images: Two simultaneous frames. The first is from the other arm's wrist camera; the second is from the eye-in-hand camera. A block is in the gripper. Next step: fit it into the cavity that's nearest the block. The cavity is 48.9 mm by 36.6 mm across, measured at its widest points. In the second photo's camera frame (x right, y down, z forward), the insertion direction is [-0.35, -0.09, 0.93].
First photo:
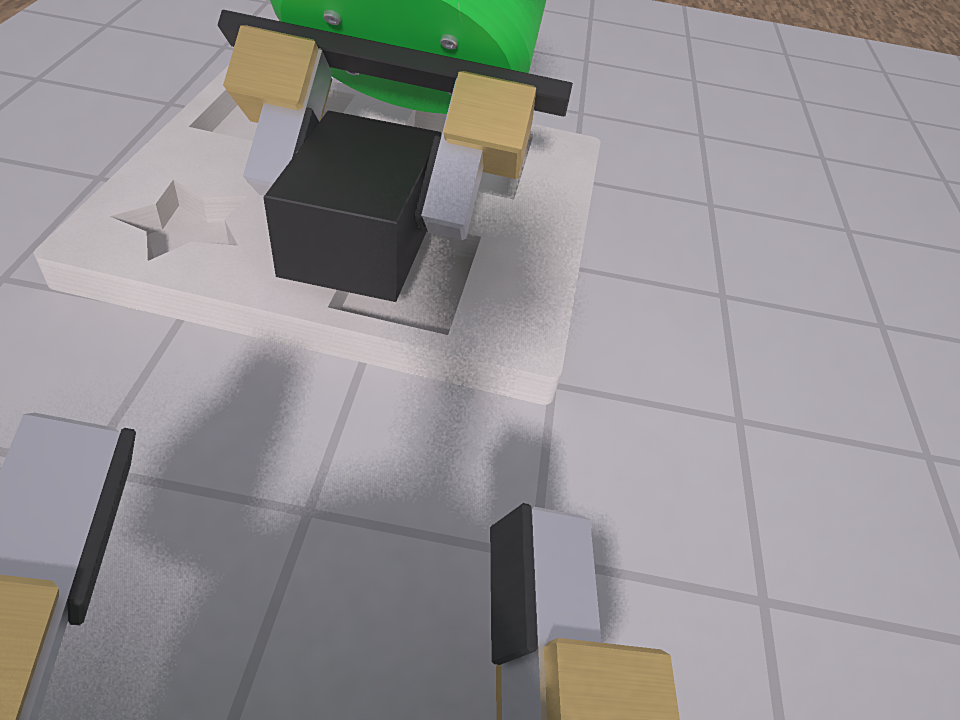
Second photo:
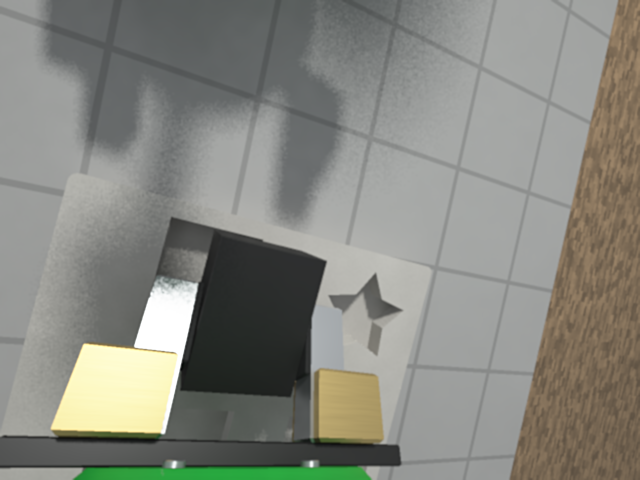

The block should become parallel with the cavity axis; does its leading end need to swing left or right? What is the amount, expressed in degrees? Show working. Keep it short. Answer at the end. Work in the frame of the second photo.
Leading end at [244, 299]
20 mm back along its center line: [254, 314]
If it were straight, that would be at [252, 314]
The difference has a component of 1.4 px right
At about 2.96 px/mm, that's 1.4 / 2.96 = 0.5 mm
Its back end leans asin(0.5 / 20) = 1° that way, so its leading end points left
Answer: right, 1°
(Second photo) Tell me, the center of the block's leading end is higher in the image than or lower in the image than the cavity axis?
lower
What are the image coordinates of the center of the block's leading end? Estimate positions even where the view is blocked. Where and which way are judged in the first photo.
[362, 240]
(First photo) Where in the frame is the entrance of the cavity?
[409, 269]
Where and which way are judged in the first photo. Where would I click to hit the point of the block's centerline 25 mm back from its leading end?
[359, 170]
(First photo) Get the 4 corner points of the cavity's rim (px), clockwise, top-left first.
[377, 213], [481, 236], [448, 335], [327, 307]
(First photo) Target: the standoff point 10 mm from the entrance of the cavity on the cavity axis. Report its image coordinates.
[411, 244]
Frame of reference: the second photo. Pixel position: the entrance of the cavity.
[203, 287]
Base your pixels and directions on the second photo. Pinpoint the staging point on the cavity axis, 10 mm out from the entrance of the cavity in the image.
[204, 293]
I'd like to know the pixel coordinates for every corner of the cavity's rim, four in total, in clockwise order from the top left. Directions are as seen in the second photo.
[170, 216], [263, 239], [233, 352], [138, 340]
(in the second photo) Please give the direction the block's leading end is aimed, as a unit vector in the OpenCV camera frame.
[-0.37, -0.10, 0.92]
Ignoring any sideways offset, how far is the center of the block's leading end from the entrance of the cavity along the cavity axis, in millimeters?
7.2 mm
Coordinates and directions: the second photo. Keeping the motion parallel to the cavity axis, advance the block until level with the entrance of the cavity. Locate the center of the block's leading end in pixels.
[242, 294]
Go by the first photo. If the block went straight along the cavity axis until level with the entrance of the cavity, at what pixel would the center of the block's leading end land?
[362, 258]
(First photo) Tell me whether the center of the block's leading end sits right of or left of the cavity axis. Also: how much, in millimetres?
left, 15.1 mm
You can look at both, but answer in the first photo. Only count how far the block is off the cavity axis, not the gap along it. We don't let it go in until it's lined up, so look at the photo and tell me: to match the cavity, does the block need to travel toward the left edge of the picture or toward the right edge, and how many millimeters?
Toward the right edge, 15.1 mm
